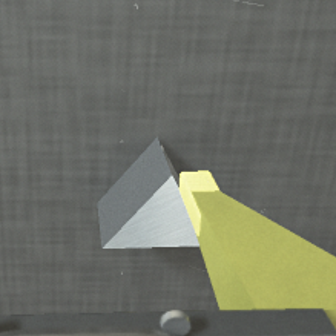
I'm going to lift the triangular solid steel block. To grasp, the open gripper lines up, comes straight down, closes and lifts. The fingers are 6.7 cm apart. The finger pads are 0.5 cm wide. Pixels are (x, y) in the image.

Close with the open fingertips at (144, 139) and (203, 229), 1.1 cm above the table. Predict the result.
It's held firmly, and lifts cleanly.
